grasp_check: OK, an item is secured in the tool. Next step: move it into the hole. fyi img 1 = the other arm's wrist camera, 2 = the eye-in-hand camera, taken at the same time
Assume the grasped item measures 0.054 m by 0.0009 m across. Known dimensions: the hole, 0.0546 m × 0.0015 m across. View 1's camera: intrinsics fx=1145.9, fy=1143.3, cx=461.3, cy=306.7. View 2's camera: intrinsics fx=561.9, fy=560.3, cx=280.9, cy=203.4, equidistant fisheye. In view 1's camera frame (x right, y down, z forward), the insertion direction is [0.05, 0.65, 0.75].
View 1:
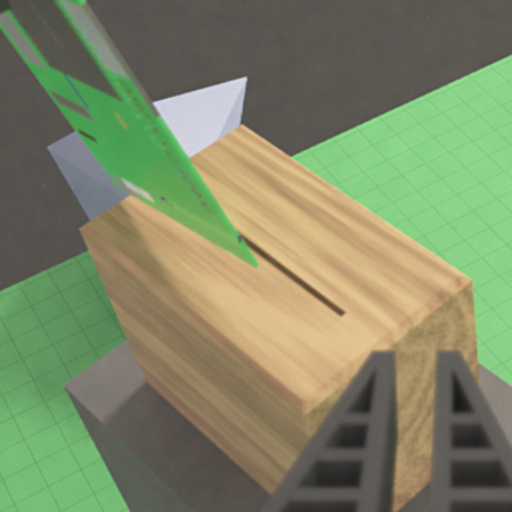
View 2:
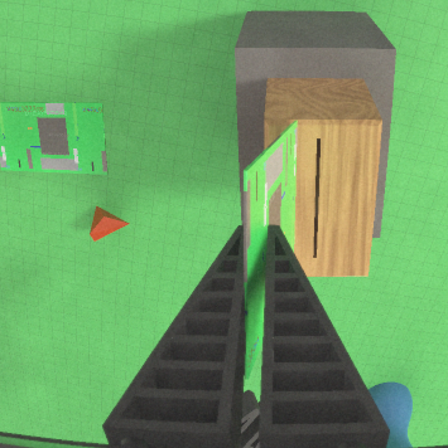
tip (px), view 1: x=182, y=223
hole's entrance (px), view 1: x=254, y=247
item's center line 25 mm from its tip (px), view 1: x=116, y=128
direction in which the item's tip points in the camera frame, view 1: [0.33, 0.66, 0.68]
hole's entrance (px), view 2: x=316, y=201
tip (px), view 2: x=294, y=190
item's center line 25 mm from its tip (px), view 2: x=284, y=209
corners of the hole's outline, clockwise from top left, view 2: x=316, y=140, x=320, y=140, x=316, y=256, x=313, y=256
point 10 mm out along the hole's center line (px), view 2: x=318, y=214
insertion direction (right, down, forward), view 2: [0.00, -0.49, 0.87]
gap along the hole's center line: 7.8 mm
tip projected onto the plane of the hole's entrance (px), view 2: x=294, y=181
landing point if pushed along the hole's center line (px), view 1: x=191, y=250

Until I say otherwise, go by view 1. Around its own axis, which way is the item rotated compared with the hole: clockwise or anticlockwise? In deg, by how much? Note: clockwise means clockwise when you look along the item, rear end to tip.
clockwise, 0.2 deg

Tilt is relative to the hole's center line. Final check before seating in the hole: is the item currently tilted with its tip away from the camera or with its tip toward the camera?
It is tilted with its tip 8.2° toward the camera.

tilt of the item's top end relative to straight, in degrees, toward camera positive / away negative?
-8.2°

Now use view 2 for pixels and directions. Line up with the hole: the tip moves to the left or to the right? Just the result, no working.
right

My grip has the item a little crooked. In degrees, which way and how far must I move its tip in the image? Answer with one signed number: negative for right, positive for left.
7.7°

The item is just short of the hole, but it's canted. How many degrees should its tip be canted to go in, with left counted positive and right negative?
+7.7°

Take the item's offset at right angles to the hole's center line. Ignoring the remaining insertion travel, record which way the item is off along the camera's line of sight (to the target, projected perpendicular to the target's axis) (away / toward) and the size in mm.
Toward, 9.8 mm
